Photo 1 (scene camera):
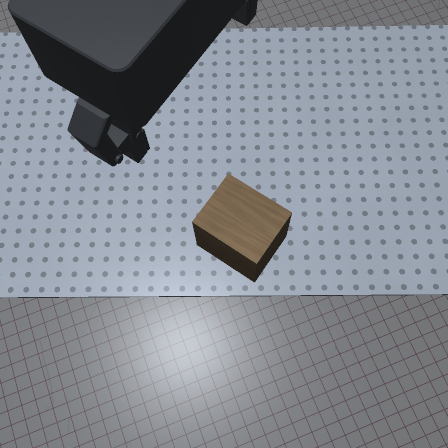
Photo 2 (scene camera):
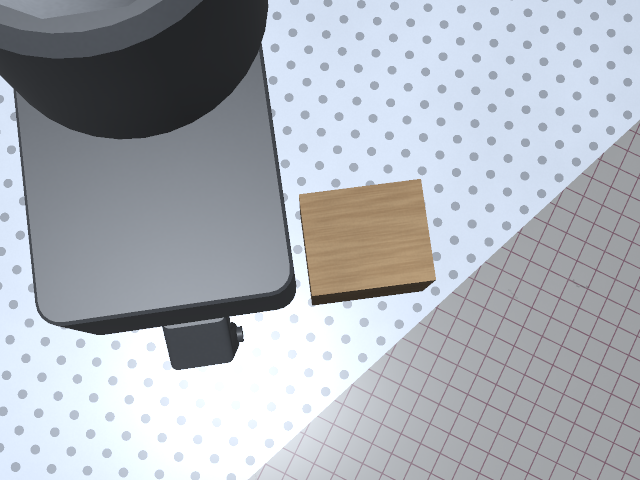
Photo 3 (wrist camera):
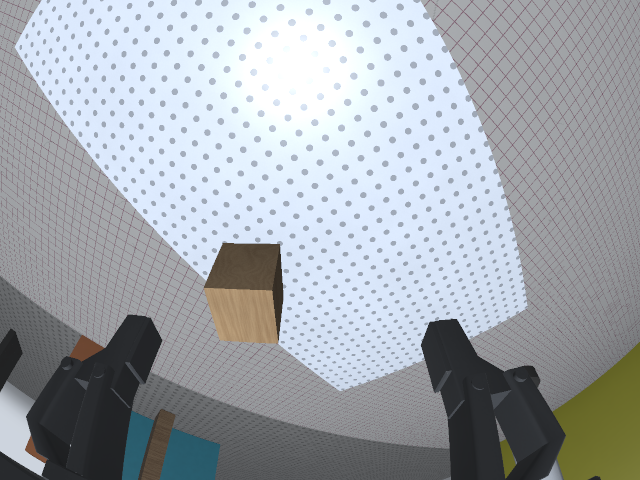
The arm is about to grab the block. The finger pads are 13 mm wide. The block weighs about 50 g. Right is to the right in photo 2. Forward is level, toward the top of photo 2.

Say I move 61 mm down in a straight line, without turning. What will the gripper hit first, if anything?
Nothing
